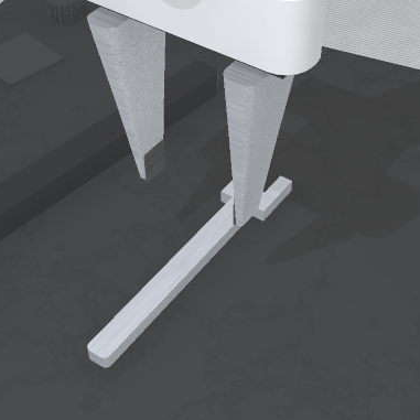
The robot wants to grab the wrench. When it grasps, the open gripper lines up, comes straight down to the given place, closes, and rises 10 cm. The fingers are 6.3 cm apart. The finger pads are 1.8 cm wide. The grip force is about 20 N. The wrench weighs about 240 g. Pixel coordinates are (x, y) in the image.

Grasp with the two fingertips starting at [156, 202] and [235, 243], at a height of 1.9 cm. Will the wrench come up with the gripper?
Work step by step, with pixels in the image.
Way in: clear.
Between the pads: nothing. They close 0.9 cm short of it.
Answer: No
